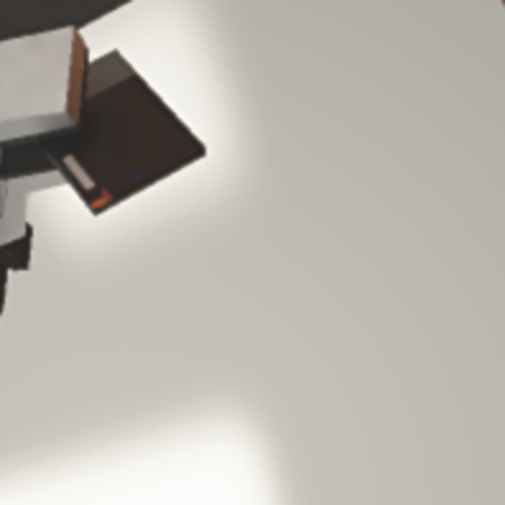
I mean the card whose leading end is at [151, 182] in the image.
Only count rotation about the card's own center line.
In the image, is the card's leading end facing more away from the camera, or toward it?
toward

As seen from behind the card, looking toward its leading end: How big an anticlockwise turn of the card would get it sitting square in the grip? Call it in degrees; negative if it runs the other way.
-25.3

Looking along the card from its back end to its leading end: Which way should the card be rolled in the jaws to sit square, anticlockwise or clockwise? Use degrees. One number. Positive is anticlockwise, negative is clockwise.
-25.3
